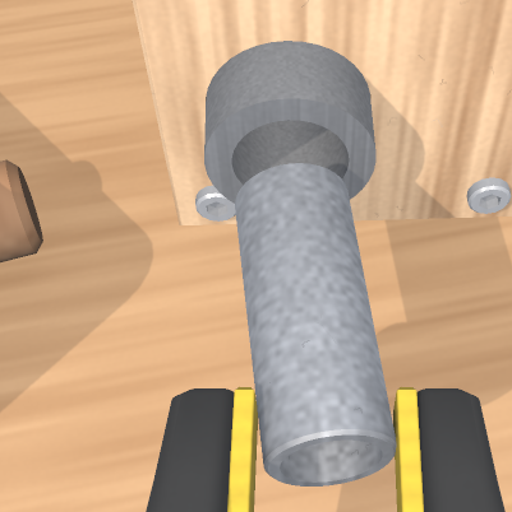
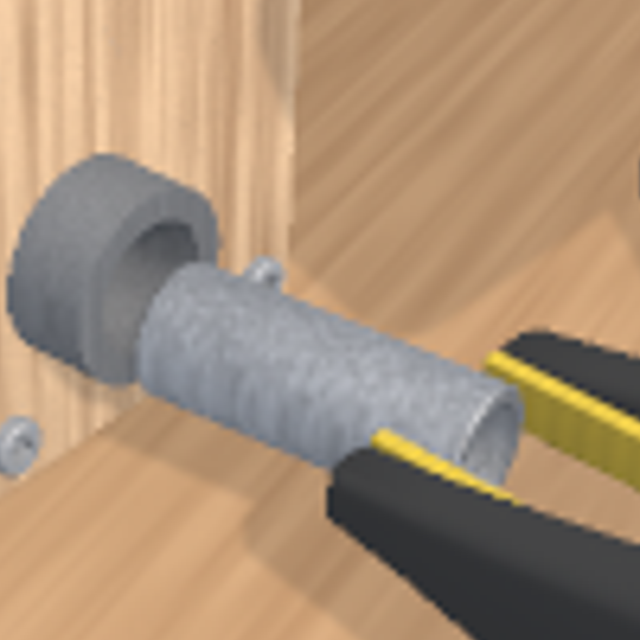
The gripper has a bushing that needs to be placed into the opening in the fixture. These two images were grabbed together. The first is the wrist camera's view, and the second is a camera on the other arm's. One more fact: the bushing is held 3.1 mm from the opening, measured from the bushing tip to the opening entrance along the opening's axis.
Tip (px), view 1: [291, 202]
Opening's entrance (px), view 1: [290, 162]
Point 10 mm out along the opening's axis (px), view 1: [293, 238]
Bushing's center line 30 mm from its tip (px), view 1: [331, 459]
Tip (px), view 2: [178, 328]
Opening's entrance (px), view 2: [151, 287]
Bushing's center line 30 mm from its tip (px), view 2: [486, 456]
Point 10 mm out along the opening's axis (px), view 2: [243, 332]
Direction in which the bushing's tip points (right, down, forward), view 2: [-0.84, -0.35, 0.40]
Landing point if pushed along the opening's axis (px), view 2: [151, 315]
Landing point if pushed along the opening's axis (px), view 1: [291, 180]
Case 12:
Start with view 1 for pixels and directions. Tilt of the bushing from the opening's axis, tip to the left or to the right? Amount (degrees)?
Left, 5 degrees
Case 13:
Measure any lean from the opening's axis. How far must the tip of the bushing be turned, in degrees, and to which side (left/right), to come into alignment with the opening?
5 degrees, right
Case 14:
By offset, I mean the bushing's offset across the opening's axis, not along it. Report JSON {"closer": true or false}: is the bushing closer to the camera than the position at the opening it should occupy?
{"closer": false}
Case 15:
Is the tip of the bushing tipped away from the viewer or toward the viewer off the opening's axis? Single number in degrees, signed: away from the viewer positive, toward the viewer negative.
0
